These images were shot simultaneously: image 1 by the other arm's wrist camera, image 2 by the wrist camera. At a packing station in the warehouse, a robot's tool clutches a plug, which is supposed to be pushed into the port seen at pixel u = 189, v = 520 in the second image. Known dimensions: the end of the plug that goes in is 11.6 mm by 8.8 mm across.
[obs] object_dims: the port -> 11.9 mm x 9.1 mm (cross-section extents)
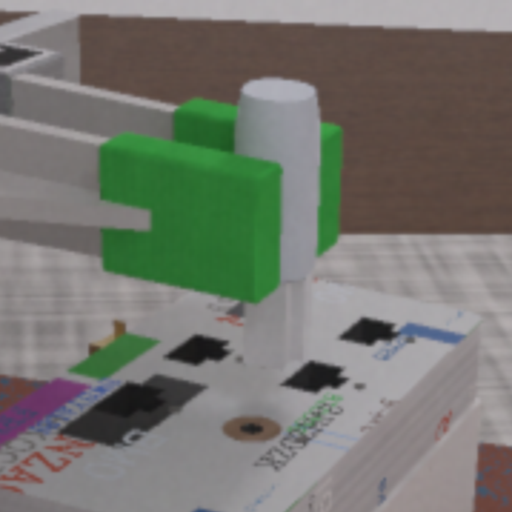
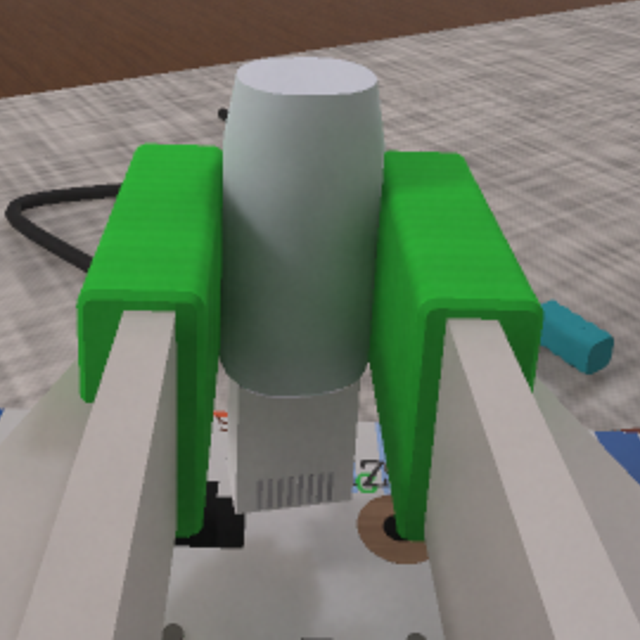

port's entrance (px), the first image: [313, 376]
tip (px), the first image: [273, 353]
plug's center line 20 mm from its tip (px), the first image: [275, 238]
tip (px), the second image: [287, 484]
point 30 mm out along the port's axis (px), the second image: [190, 273]
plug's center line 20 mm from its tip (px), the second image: [295, 313]
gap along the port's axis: 7.7 mm
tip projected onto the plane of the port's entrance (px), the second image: [285, 543]
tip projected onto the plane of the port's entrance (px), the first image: [272, 396]
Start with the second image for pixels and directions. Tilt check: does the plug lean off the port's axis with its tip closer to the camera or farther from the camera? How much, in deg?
0 deg
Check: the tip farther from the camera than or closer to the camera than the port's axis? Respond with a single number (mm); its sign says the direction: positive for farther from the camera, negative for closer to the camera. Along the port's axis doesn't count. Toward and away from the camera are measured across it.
-3.1
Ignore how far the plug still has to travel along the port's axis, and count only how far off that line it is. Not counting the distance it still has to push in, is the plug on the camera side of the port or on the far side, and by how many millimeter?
On the camera side, 3.1 mm.
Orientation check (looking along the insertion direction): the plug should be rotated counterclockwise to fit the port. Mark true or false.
False
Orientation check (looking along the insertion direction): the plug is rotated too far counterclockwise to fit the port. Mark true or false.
True
